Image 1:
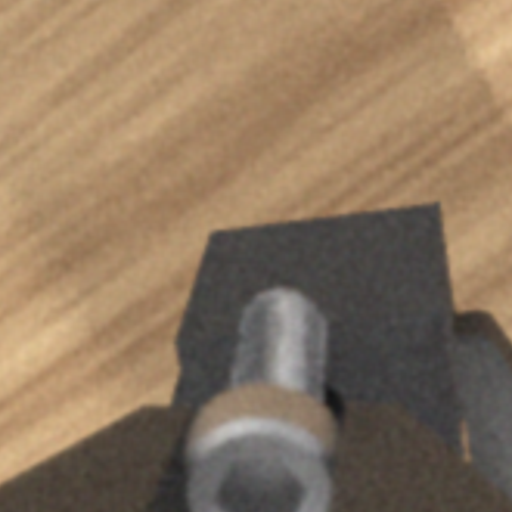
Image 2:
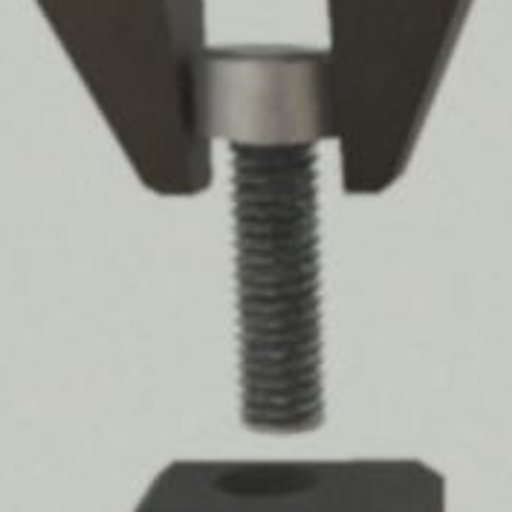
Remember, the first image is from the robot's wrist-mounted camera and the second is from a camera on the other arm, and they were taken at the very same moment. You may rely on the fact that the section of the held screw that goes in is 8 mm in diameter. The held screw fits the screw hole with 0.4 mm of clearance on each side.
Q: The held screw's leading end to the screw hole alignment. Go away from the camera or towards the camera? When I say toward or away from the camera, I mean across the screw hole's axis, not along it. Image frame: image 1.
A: Away
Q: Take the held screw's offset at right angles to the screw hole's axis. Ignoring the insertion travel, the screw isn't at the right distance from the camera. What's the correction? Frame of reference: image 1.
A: Move it farther from the camera.
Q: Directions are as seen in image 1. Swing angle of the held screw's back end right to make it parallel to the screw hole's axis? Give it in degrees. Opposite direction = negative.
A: -1
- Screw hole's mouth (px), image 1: [301, 417]
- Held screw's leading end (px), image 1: [283, 327]
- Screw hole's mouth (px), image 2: [266, 480]
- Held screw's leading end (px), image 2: [282, 423]
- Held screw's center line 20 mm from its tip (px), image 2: [274, 186]
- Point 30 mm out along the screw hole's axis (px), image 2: [244, 92]
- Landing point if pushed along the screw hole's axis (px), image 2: [283, 445]
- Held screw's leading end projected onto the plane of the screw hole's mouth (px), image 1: [285, 318]
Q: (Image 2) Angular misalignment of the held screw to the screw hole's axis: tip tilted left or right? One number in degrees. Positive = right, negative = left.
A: -1
